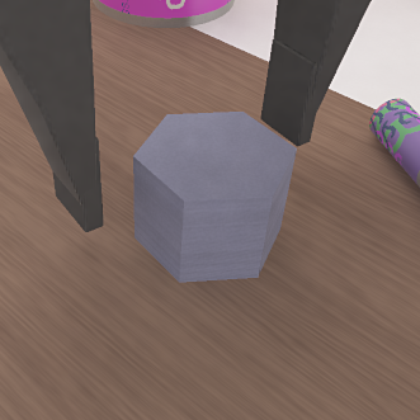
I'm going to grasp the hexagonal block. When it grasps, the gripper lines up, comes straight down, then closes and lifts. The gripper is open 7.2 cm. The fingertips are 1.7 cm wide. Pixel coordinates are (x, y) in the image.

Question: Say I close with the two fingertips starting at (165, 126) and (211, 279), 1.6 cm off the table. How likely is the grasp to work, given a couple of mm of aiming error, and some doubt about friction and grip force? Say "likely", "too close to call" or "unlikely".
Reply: likely
